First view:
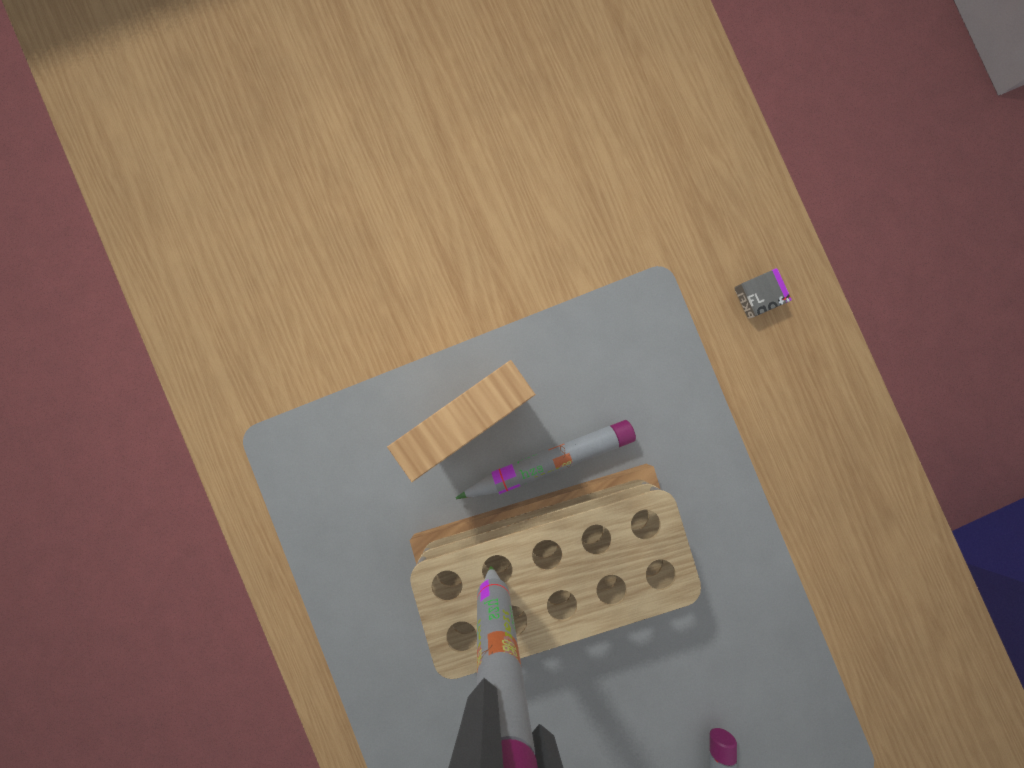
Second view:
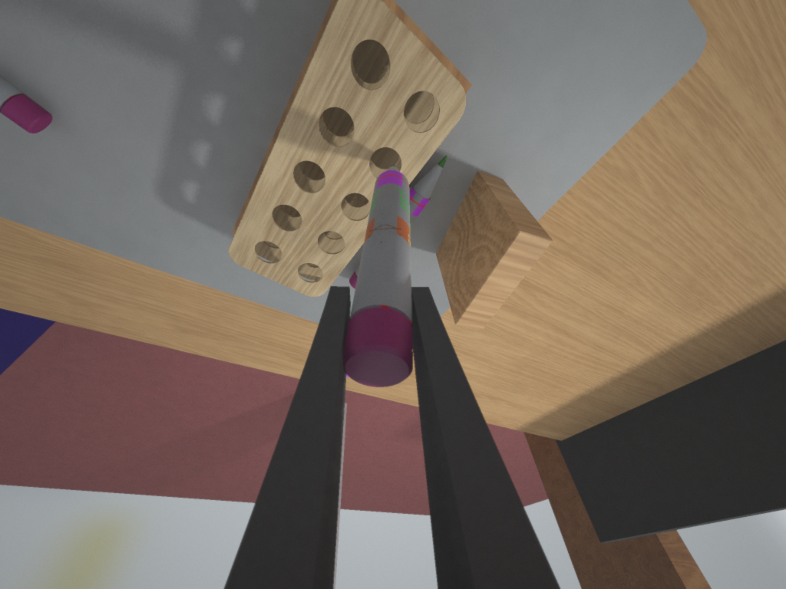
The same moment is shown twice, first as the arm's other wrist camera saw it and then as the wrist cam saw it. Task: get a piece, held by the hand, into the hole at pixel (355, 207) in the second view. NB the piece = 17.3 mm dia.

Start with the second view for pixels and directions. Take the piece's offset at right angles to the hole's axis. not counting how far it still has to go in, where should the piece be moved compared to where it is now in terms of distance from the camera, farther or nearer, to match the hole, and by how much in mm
farther, 26.3 mm
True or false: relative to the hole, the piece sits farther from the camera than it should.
False
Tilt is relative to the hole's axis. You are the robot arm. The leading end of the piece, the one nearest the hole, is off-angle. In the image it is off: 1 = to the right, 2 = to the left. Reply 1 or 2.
1
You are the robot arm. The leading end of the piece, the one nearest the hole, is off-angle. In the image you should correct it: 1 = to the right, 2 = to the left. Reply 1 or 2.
2
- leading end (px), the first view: (491, 567)
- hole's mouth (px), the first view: (547, 555)
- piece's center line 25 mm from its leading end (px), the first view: (492, 588)
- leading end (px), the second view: (393, 166)
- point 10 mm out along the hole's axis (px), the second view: (355, 214)
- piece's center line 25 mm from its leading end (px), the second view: (392, 183)
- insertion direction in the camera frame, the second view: [-0.05, -0.69, 0.72]
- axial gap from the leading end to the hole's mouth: 2.4 mm
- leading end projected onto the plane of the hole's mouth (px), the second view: (393, 164)
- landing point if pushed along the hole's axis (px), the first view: (491, 566)
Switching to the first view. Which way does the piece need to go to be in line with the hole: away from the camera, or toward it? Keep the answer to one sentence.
It needs to go toward the camera.
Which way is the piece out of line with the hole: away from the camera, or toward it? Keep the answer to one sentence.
It is out of line away from the camera.
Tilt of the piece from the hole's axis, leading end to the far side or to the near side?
near side
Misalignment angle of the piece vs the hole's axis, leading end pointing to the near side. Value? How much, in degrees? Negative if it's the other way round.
3.4
